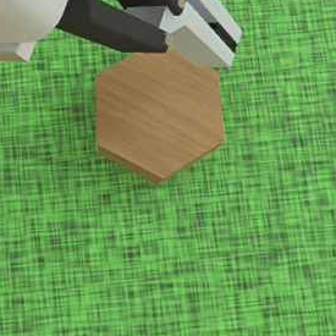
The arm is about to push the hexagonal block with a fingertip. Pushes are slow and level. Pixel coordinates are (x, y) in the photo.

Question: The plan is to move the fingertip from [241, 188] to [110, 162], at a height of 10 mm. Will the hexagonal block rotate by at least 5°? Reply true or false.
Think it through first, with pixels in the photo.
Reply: In the photo, it goes mostly left.
The center of mass is at [156, 113].
The push's line passes below the center of mass.
Pushing left, below the center of mass, turns it clockwise.
Answer: true
